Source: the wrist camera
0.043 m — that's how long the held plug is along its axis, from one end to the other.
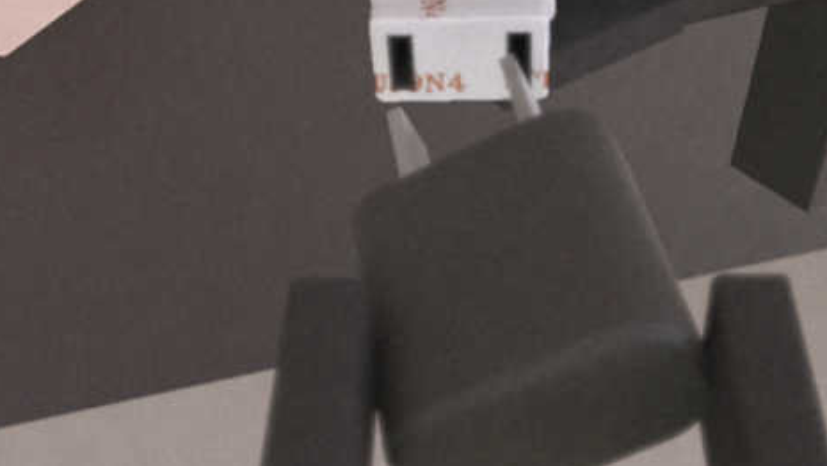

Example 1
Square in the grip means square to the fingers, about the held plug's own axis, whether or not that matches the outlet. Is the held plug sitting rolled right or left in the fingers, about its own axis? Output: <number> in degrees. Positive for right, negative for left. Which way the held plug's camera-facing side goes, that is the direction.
-22

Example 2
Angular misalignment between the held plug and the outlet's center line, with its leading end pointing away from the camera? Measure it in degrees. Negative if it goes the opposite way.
1

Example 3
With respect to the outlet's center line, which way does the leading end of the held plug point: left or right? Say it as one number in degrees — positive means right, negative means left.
-11

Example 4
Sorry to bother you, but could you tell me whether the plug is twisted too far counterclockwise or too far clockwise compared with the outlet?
Counterclockwise

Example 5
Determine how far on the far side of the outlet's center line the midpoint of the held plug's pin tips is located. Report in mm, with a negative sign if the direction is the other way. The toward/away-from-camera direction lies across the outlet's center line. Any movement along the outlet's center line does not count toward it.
0

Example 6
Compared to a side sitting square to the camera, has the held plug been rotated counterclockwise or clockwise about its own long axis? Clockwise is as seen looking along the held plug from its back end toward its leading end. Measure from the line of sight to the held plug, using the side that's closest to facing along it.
counterclockwise

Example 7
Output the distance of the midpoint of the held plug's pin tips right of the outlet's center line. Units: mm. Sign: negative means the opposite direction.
0

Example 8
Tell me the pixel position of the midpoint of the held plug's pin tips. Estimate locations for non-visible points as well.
(460,101)

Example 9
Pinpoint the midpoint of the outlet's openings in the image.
(460,62)

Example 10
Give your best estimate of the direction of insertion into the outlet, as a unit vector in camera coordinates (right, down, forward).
[0.03, -0.67, 0.74]

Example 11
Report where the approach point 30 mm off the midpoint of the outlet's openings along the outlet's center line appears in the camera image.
(455,262)

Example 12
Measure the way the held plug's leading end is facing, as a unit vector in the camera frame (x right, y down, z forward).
[-0.16, -0.65, 0.74]

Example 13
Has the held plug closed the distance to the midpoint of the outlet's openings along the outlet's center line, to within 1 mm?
no

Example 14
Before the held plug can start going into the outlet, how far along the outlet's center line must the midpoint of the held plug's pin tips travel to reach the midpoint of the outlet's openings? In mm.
7 mm

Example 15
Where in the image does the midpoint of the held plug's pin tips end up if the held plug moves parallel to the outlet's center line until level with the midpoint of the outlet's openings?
(461,59)

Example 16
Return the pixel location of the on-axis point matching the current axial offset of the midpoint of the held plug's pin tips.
(459,104)
